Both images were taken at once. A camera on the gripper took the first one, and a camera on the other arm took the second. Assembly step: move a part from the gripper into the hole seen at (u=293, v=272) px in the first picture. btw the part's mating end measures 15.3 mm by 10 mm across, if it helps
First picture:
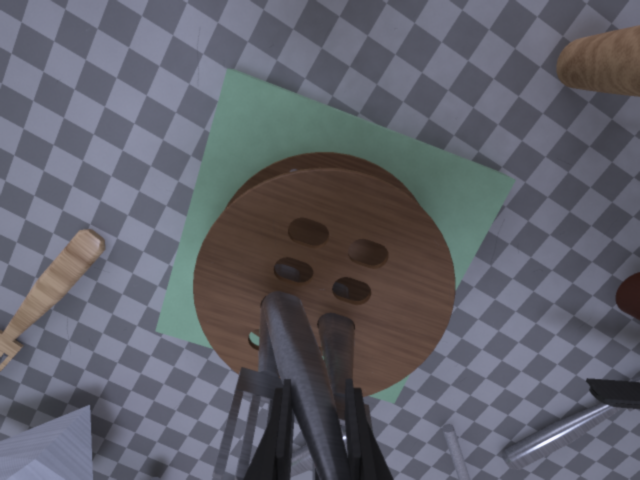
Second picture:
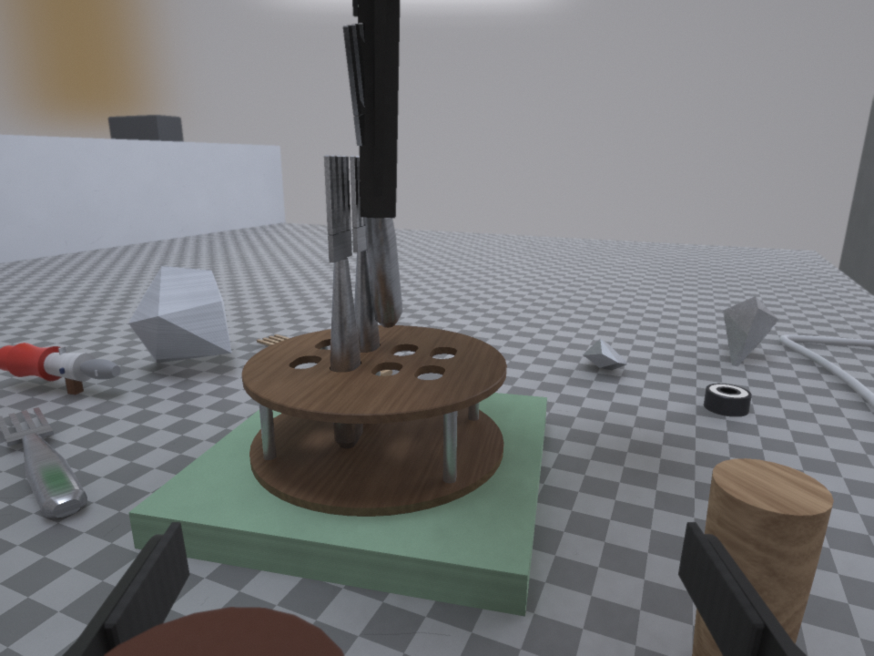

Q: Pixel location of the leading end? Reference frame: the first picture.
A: (280, 298)
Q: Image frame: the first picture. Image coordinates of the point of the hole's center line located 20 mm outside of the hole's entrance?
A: (290, 296)
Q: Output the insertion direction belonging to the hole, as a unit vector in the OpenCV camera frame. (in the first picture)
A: [0.00, -0.35, 0.94]
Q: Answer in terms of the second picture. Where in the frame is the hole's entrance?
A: (404, 349)
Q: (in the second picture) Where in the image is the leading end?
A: (389, 322)
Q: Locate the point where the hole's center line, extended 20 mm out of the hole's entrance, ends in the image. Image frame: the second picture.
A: (403, 305)
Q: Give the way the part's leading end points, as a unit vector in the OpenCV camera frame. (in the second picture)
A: [0.05, 0.85, 0.52]
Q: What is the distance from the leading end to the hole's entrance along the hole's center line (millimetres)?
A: 11.4 mm
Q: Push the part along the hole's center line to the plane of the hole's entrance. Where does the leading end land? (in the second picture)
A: (390, 347)
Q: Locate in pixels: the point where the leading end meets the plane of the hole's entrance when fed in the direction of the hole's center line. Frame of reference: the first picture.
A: (283, 285)
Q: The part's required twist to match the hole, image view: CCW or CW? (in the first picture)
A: CCW
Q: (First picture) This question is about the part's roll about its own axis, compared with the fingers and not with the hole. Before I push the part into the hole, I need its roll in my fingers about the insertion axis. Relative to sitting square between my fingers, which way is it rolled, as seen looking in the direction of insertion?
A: Clockwise
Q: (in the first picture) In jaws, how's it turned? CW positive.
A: +28°
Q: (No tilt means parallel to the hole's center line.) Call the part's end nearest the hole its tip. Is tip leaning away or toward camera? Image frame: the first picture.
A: toward
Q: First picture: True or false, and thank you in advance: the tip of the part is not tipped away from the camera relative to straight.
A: True
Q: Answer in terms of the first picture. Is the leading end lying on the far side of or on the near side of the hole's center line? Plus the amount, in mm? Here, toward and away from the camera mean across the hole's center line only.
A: Far side, 6.4 mm
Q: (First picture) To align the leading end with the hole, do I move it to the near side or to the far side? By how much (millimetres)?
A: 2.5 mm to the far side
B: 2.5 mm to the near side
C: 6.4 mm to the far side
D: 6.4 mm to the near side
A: D
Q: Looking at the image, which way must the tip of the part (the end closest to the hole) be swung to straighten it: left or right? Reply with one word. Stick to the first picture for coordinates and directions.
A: right
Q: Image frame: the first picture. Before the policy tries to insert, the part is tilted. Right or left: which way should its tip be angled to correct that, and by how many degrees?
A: Right, 15 degrees
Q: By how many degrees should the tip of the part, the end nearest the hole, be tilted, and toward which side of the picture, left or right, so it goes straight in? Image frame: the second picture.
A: 4° to the left
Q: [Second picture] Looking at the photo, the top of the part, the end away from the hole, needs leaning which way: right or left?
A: right
